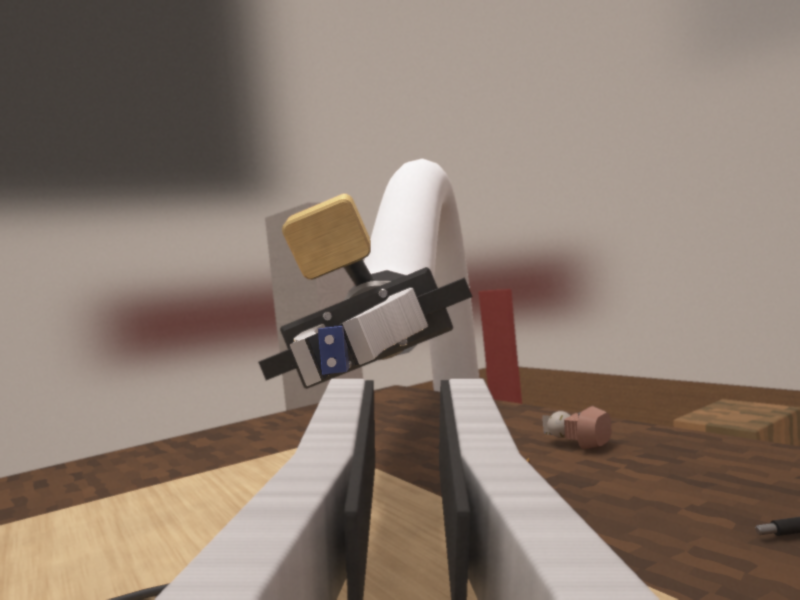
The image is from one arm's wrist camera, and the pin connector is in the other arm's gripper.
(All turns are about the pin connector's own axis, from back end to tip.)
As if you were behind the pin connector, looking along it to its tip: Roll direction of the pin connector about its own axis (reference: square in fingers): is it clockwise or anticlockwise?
Anticlockwise
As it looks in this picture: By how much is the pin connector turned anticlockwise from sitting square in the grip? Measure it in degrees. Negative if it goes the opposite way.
-16
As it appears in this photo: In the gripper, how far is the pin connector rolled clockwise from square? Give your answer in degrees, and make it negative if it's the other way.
16
